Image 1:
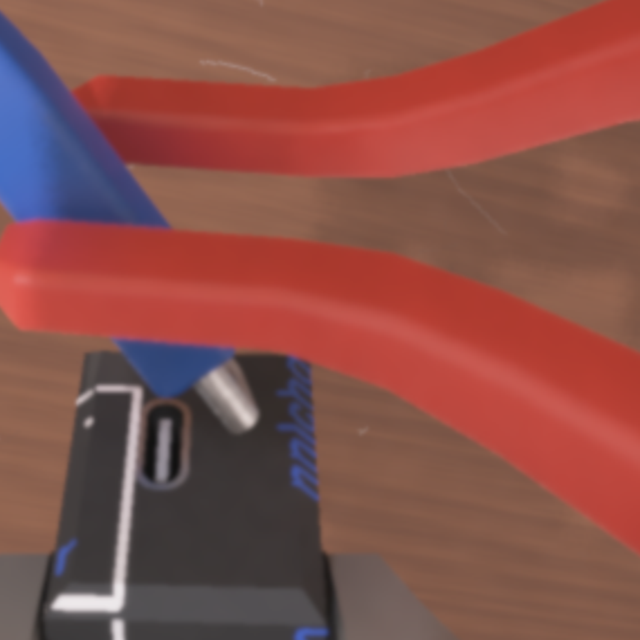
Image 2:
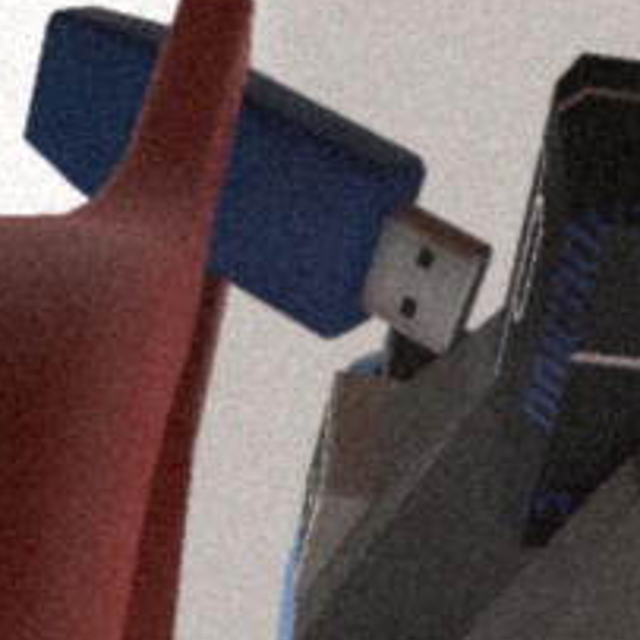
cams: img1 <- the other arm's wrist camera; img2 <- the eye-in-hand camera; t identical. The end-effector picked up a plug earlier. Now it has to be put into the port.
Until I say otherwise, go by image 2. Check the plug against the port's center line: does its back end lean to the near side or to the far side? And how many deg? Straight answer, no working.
Far side, 25 degrees
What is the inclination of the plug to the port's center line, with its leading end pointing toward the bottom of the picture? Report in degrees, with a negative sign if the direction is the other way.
21
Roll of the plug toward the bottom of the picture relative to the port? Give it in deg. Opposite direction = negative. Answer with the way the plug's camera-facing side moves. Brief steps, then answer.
Across its leading end, its midline runs from [449, 356] to [490, 246]
Matched to the port, that would run from [458, 349] to [482, 252]
So it's rolled about 15° toward the top of the picture
Final answer: -15
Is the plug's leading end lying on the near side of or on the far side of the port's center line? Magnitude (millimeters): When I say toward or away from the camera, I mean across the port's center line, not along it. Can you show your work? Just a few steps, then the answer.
Image 2: leading end at [469, 302], port at [529, 259]
Image 1: leading end at [236, 400], port at [163, 442]
Let g be the gap along the axis, d the offset away from image 2's camera, and s the offset downward in image 2
s ≈ 3.2 mm
In image 2 it looks 3.4 mm out along the axis: 0.99 g + 0.15 d = 3.4
In image 1 it looks 5.5 mm across the axis (right is positive): -0.82 d + 0.58 s = 5.5
Solving: g = 4.1 mm, d = -4.4 mm
Final answer: Near side, 4.4 mm
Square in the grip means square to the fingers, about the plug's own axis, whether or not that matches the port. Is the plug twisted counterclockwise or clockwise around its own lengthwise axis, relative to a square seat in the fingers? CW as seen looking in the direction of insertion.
Counterclockwise
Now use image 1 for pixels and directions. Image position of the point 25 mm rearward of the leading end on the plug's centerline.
[43, 152]
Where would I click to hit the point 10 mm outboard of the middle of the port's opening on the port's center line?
[161, 340]
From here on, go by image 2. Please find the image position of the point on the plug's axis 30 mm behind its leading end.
[116, 104]
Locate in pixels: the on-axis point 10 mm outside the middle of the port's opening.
[381, 241]
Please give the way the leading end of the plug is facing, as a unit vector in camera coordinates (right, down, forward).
[0.84, 0.44, -0.31]
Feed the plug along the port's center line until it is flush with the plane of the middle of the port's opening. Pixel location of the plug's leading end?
[533, 309]
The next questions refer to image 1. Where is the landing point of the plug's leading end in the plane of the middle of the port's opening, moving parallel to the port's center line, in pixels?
[235, 441]
